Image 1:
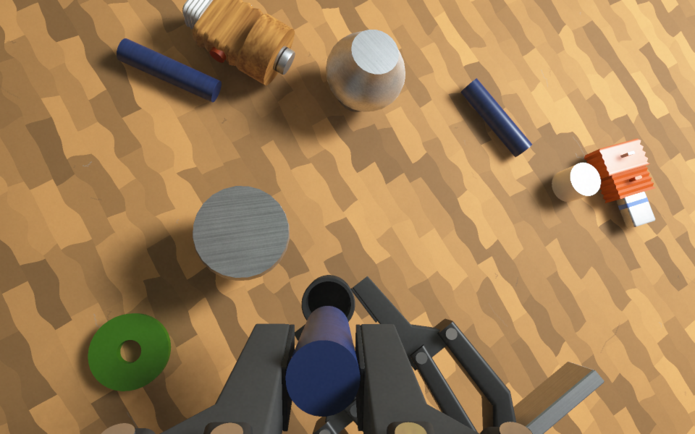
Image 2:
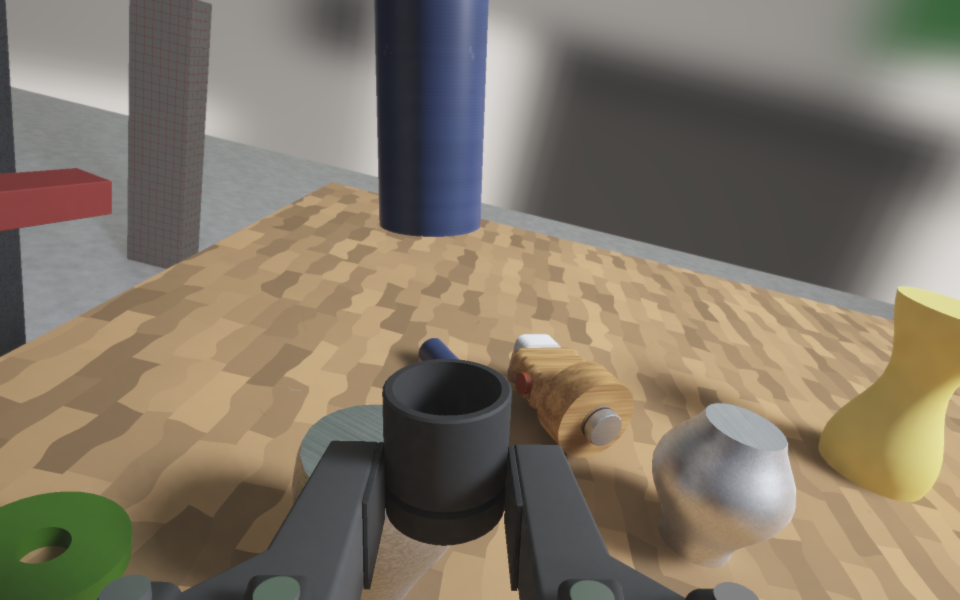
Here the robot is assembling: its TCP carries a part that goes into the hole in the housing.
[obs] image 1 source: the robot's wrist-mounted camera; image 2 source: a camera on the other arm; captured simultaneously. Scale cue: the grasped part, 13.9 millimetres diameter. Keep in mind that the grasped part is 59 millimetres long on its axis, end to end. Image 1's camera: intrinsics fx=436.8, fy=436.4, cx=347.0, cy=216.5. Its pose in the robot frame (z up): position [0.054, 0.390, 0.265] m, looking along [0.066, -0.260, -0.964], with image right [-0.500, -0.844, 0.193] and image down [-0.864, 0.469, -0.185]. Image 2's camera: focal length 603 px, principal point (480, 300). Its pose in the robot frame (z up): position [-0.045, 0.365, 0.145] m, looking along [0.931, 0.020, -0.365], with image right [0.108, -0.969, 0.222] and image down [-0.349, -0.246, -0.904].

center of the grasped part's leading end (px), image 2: (430, 223)
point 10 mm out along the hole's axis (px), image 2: (448, 329)
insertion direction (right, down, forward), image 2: [-0.04, 0.93, 0.35]
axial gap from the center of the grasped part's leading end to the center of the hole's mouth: 27 mm
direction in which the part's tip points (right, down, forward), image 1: [-0.03, 0.09, 1.00]
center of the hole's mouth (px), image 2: (447, 386)
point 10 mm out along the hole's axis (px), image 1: (327, 307)
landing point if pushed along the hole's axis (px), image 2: (429, 397)
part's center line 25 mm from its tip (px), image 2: (431, 25)
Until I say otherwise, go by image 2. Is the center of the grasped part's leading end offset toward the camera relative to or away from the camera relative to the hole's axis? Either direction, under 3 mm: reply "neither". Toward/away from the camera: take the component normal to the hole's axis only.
toward
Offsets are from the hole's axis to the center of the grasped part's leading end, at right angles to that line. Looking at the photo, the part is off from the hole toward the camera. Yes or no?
Yes
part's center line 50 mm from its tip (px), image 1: (324, 366)
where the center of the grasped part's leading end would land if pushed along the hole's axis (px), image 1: (328, 316)
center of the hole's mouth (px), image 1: (328, 304)
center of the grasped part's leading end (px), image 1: (327, 327)
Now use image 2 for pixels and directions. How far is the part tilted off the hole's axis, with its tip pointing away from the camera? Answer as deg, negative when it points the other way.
0
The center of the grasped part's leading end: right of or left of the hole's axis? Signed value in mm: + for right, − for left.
-3
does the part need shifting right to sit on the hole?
yes
